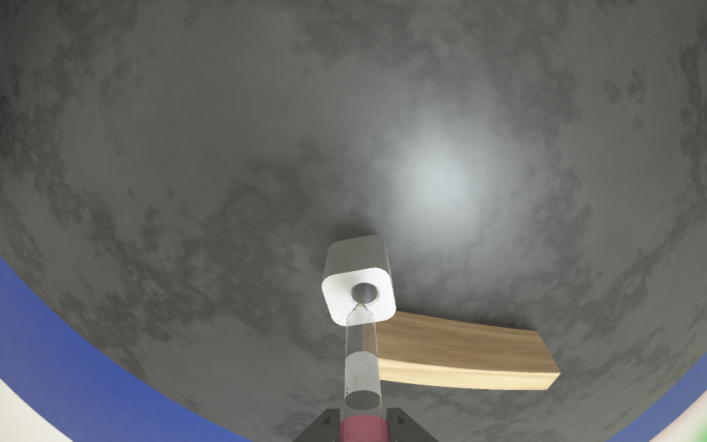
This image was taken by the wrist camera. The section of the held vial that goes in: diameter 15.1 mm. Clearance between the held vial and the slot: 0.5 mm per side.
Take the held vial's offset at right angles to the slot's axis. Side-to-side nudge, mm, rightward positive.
2.4 mm

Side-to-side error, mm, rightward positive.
-2.4 mm

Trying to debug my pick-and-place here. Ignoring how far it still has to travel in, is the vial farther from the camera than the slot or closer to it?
Closer

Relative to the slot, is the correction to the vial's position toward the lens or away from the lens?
Away from the lens

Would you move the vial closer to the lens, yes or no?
No
